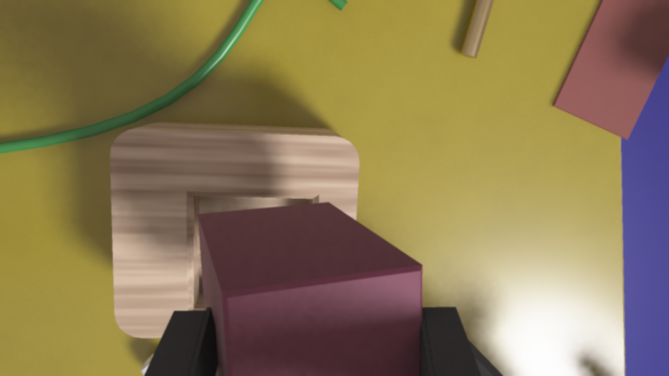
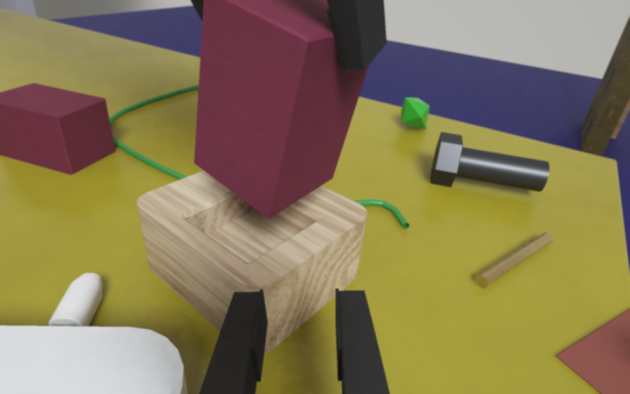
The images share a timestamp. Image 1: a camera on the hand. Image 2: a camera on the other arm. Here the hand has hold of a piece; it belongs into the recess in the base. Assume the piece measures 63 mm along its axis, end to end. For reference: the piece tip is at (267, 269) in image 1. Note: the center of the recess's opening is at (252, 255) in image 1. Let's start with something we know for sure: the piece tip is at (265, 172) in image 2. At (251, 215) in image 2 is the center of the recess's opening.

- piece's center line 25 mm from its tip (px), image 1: (286, 300)
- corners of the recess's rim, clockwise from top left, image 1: (192, 197), (313, 199), (308, 310), (192, 310)
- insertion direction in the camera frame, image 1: [-0.11, -0.18, 0.98]
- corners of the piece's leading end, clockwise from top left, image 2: (197, 165), (263, 137), (329, 179), (268, 218)
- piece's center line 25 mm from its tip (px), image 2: (276, 116)
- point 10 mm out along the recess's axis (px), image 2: (251, 195)
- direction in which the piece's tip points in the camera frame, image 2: [-0.23, 0.76, 0.61]
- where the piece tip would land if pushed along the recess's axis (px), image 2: (265, 218)
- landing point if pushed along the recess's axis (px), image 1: (268, 248)

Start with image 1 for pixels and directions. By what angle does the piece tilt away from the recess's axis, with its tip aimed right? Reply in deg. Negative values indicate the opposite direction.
-11

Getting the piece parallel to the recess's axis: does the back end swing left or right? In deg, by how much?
11° left

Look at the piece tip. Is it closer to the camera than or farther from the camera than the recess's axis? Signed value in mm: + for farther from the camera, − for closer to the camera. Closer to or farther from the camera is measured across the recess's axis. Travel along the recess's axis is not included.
-2.9

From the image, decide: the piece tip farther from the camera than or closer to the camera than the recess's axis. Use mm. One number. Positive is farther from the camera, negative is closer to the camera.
-2.9

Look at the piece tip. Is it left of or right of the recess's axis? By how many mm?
5.2 mm right

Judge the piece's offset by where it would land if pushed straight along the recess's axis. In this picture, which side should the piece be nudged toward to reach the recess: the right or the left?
It should be nudged toward the left.

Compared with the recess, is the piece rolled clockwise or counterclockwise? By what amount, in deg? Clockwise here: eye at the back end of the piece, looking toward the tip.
4° counterclockwise

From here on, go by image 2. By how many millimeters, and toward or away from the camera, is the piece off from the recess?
2.1 mm toward the camera.
